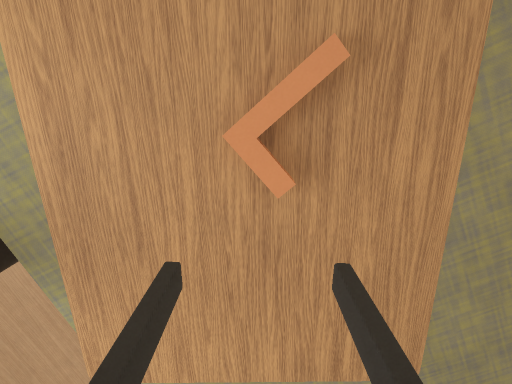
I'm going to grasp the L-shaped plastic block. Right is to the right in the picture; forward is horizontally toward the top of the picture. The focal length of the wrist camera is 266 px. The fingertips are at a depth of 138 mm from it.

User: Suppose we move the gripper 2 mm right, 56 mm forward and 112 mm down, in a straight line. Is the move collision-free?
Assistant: Yes.

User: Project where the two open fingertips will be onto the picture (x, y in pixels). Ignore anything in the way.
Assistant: (215, 143) and (305, 143)

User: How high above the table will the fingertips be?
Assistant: 18 mm
